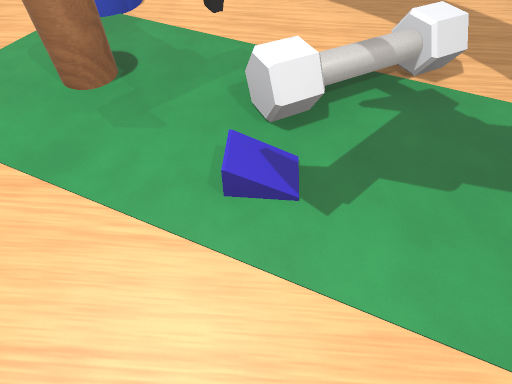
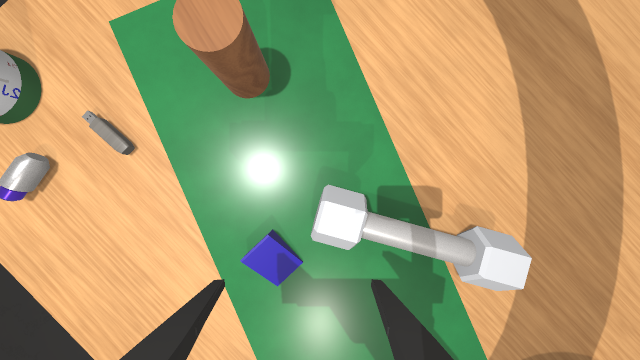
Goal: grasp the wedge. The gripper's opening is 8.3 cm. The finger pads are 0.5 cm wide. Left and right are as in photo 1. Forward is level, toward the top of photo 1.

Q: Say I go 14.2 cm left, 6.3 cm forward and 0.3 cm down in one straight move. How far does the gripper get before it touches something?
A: All the way
